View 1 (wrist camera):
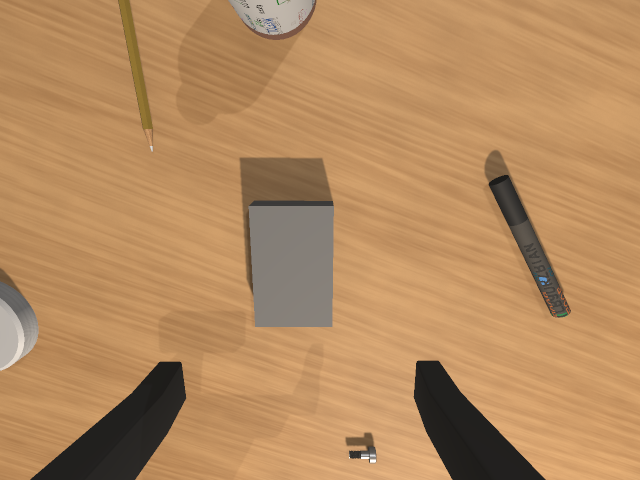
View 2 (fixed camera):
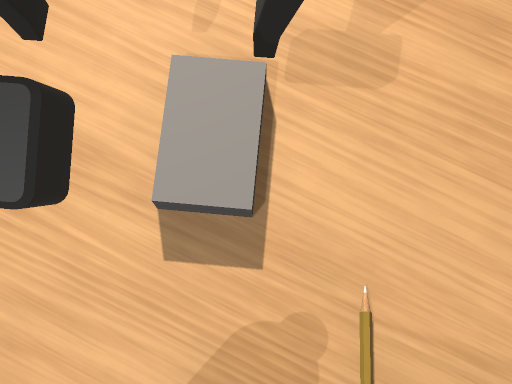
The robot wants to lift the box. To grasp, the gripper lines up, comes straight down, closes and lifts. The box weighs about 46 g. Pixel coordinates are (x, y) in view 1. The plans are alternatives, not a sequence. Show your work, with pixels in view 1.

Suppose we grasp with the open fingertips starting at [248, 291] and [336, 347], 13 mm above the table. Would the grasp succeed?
Way in: clear.
The fingers overlap it by 12 mm from their tips.
They meet a corner or a slope.
That's too steep for friction to hold.
Answer: No.

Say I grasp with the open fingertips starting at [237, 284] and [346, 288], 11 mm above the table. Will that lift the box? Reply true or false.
Way in: clear.
The fingers overlap it by 15 mm from their tips.
Width at the pads: 67 mm
Once gripped, the pads press on it head-on.
Weight: about 46 g
Center of mass: [293, 264], 22 mm horizontally from the middle of where it's gripped
The pads can hold that.
Answer: true

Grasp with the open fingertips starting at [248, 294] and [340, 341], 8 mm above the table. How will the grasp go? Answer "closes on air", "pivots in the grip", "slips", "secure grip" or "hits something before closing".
Way in: clear.
The fingers overlap it by 17 mm from their tips.
They meet a corner or a slope.
That's too steep for friction to hold.
Answer: slips

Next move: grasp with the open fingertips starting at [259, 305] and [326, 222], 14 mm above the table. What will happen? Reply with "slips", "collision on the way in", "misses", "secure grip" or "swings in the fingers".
Way in: a finger hits the box at [317, 218].
Answer: collision on the way in

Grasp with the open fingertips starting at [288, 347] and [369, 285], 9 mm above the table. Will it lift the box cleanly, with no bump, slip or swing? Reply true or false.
Way in: clear.
The fingers overlap it by 16 mm from their tips.
They only catch its edge, so the first finger pushes it aside.
Answer: false

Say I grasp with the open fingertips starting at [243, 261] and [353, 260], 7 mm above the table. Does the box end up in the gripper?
Way in: clear.
The fingers overlap it by 18 mm from their tips.
Width at the pads: 67 mm
Once gripped, the pads press on it head-on.
Weight: about 46 g
Center of mass: [293, 264], 1 mm horizontally from the middle of where it's gripped
The pads can hold that.
Answer: Yes
